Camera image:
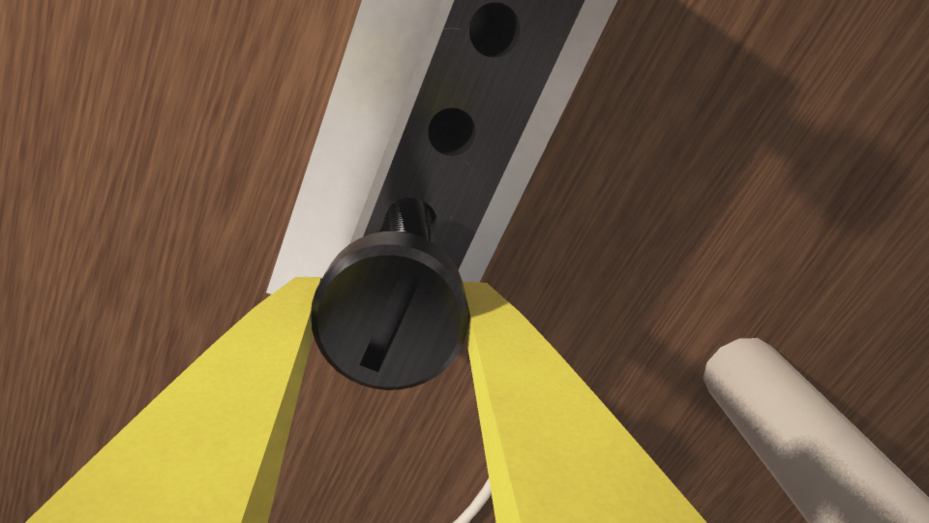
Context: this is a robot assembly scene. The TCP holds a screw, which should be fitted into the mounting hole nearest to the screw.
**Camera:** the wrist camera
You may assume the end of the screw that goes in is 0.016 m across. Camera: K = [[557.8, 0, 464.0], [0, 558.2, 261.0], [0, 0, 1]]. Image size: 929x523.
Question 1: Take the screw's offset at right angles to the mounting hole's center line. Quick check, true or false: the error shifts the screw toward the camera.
True
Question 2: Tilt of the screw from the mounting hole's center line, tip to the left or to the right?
Right
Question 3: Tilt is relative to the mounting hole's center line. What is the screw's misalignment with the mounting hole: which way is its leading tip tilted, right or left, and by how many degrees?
Right, 2 degrees
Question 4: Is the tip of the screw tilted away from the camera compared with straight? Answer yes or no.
yes
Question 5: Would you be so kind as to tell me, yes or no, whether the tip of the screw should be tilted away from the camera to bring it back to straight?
No
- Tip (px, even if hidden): [408, 217]
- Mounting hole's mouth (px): [414, 221]
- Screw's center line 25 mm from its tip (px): [405, 234]
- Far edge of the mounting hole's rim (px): [415, 241]
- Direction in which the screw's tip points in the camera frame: [-0.06, -0.28, 0.96]
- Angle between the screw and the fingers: 9 deg
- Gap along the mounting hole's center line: 10.5 mm
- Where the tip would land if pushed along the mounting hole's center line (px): [408, 207]
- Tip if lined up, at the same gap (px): [415, 232]
